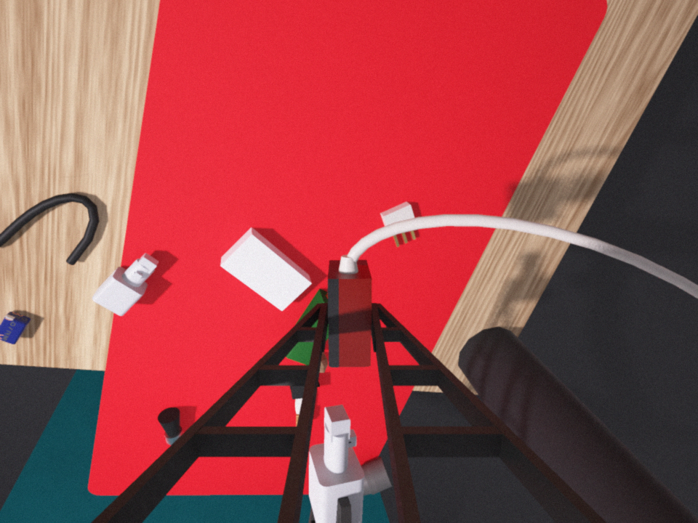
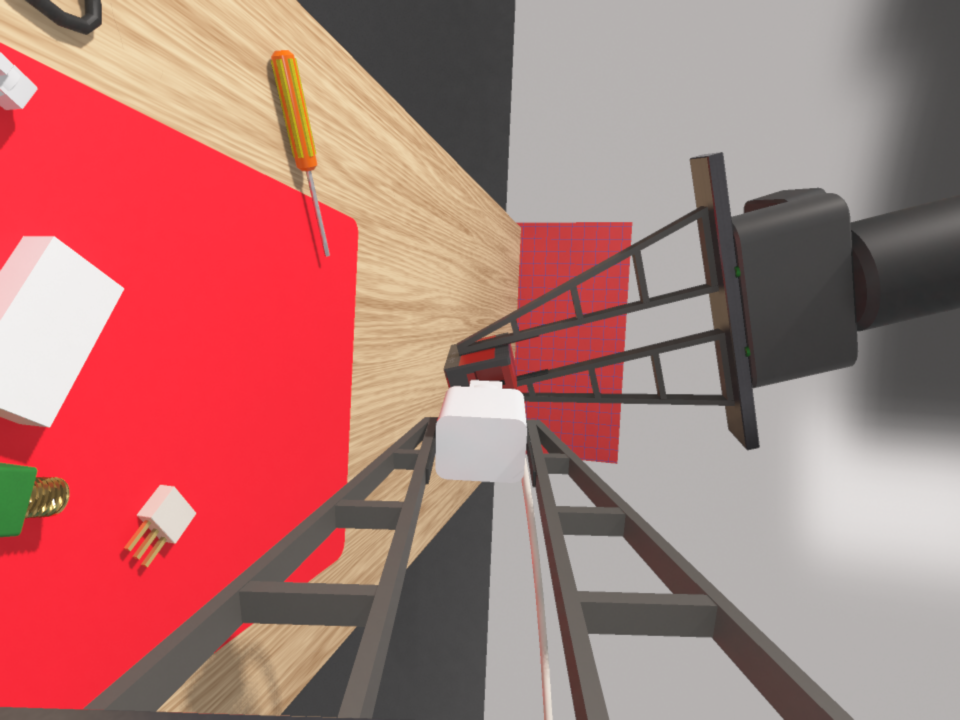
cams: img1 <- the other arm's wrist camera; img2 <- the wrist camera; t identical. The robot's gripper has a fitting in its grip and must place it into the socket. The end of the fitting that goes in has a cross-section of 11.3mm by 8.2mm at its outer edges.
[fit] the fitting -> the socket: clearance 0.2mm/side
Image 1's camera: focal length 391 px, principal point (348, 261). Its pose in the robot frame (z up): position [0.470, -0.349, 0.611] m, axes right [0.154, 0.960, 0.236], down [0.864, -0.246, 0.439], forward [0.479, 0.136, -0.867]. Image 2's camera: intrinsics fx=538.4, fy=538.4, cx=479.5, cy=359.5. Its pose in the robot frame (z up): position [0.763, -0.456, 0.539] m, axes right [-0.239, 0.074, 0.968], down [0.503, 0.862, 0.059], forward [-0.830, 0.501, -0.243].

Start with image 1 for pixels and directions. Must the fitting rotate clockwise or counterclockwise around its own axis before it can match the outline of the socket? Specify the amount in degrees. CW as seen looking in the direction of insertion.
Counterclockwise, 16°
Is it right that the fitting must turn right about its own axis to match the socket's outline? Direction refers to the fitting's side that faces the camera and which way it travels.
No
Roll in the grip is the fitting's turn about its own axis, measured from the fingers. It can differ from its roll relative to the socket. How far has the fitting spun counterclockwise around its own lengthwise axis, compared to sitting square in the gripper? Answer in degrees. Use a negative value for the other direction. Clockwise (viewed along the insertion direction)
-1
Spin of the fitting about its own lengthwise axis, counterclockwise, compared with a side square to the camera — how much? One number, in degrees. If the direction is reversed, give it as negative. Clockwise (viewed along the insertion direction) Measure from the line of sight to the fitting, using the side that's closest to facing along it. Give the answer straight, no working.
-17
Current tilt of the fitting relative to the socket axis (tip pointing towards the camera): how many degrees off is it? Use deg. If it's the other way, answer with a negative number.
0
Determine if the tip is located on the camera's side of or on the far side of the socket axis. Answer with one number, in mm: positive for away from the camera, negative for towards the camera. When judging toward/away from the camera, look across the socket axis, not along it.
-0.4
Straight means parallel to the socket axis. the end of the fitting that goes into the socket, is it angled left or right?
right
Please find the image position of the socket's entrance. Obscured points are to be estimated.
(348, 356)
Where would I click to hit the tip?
(337, 413)
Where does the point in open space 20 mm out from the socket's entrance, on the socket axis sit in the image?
(348, 399)
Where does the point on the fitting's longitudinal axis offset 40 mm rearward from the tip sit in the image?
(334, 491)
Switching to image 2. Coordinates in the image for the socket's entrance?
(489, 378)
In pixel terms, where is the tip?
(485, 391)
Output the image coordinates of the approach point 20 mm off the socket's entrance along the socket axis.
(488, 396)
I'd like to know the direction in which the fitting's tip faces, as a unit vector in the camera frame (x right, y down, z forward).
[0.04, -0.28, 0.96]
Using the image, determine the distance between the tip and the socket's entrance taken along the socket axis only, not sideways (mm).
26.3 mm
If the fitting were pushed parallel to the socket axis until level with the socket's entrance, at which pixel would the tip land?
(487, 367)
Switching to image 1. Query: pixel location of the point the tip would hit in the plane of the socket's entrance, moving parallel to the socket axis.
(336, 356)
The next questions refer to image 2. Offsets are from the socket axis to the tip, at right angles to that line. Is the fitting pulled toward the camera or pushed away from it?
pulled
